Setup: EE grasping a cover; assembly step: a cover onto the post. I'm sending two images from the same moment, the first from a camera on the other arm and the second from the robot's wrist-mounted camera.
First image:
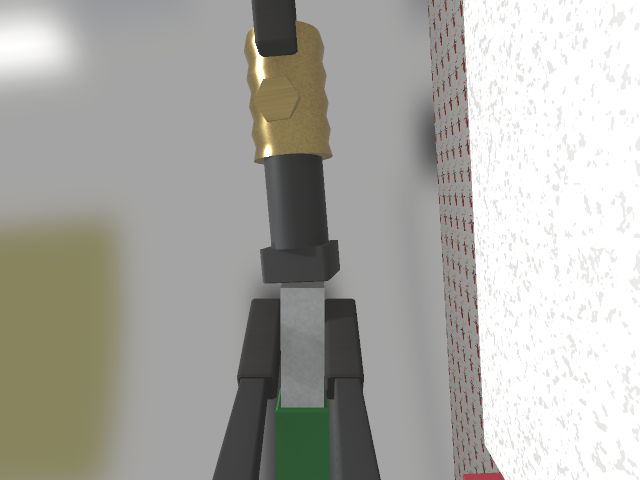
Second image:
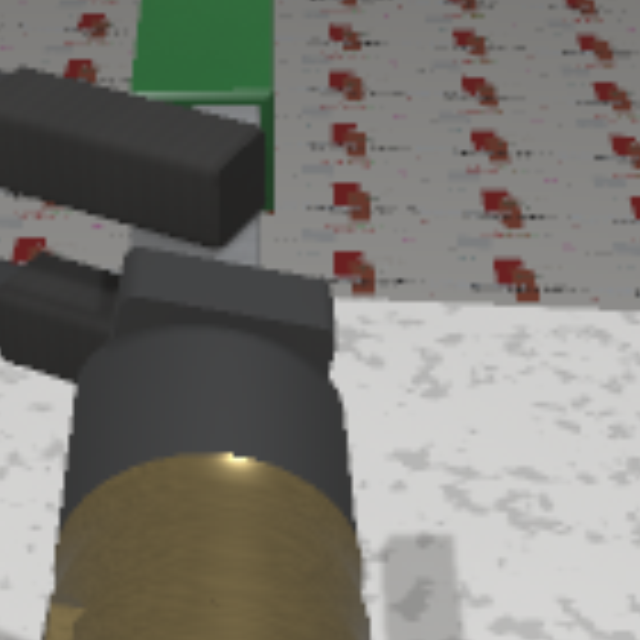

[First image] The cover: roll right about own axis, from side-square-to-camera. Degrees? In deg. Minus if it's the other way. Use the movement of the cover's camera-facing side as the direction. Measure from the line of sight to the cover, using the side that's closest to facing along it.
-16

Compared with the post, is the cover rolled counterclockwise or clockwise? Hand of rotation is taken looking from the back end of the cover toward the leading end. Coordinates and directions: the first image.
Clockwise

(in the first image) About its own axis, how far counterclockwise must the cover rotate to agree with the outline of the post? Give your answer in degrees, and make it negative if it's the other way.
13

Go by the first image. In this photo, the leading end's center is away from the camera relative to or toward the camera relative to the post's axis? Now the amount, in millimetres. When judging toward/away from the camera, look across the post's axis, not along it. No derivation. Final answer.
Away, 1.6 mm

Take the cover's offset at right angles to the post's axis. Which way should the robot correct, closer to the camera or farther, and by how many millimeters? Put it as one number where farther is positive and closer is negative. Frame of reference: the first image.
-1.6 mm

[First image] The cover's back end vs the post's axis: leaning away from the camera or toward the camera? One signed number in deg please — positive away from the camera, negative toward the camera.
1

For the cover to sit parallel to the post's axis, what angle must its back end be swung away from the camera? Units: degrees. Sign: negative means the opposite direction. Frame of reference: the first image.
-1

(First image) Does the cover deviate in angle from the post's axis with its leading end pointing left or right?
Right

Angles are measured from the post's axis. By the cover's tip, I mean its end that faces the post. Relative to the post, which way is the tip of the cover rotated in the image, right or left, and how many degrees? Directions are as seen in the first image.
Right, 5 degrees

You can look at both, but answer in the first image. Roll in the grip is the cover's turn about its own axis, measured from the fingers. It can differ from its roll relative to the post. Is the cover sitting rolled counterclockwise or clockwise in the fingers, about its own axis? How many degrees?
Clockwise, 13°

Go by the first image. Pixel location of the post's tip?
[303, 283]

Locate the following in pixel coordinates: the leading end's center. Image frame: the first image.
[303, 276]

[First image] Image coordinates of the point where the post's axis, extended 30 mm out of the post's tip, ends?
[302, 182]

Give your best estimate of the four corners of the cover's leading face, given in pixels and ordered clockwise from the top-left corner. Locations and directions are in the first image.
[261, 284], [282, 272], [341, 269], [329, 281]

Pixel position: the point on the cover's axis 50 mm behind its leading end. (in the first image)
[289, 108]

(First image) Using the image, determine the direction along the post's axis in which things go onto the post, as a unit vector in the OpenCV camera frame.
[0.00, 1.00, 0.09]

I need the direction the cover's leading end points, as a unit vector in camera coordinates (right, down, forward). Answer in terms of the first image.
[0.08, 0.99, 0.07]

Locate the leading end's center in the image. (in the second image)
[211, 350]

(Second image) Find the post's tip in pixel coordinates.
[194, 339]

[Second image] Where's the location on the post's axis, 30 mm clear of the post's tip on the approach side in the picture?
[184, 544]

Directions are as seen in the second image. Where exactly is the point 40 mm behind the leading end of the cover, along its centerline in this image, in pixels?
[208, 612]

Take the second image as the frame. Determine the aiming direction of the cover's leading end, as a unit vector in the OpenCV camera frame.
[-0.02, -0.55, 0.83]

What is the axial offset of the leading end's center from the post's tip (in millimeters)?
1.8 mm

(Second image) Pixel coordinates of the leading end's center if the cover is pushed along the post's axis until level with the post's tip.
[211, 340]

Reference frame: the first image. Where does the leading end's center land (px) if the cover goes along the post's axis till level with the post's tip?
[303, 282]

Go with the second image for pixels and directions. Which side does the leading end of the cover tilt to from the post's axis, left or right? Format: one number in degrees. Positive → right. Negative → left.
-1
